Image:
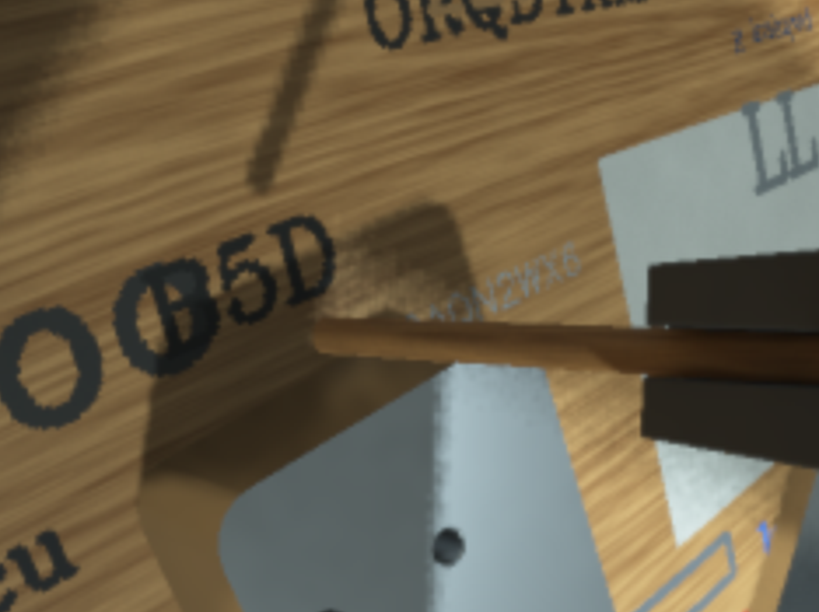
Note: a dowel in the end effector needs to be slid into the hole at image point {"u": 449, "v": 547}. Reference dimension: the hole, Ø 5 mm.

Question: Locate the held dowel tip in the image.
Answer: [326, 335]
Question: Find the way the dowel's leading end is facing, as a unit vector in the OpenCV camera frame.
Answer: [-0.86, -0.03, 0.50]
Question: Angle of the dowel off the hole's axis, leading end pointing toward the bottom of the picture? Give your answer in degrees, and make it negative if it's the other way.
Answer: 2
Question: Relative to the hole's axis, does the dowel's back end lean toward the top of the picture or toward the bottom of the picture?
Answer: up
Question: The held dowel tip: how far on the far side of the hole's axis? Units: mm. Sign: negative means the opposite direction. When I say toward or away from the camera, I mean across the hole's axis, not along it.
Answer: -26.0
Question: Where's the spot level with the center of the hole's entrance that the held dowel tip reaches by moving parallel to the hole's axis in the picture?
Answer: [324, 334]
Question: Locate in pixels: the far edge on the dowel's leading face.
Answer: [339, 339]
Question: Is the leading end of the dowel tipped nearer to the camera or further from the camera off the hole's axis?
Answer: nearer
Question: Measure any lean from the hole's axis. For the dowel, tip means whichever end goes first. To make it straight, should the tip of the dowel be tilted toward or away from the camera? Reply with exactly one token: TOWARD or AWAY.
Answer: AWAY
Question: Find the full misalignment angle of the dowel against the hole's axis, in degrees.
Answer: 8 deg
